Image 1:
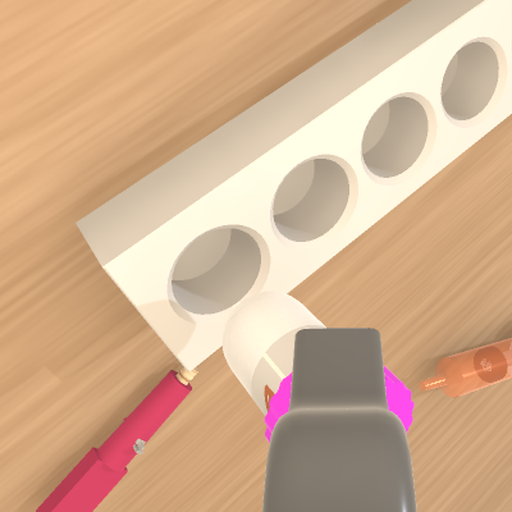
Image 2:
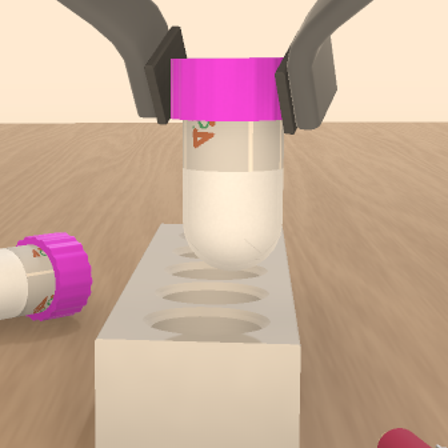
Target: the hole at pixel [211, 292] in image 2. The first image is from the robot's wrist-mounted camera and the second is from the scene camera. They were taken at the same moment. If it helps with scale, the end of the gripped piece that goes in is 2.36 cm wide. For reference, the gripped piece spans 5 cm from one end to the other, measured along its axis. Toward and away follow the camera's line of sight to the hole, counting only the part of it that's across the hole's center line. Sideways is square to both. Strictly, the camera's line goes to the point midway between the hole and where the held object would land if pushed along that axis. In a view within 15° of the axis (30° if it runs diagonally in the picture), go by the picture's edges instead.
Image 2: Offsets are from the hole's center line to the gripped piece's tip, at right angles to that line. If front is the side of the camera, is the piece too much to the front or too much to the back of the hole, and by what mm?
Too much to the front, 35.0 mm.
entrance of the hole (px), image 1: (316,203)
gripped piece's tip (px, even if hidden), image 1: (248,314)
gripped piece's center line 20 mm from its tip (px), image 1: (286,357)
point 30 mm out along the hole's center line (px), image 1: (378,248)
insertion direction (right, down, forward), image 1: [-0.57, -0.34, 0.75]
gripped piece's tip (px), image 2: (231,269)
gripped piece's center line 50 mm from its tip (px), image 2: (233,59)
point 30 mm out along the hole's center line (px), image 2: (212,182)
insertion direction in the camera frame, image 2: [0.01, 0.99, 0.13]
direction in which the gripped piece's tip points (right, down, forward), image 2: [0.01, 0.99, 0.13]
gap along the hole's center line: 12.8 mm
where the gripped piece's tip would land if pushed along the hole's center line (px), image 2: (231,321)
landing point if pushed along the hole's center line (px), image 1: (228,291)
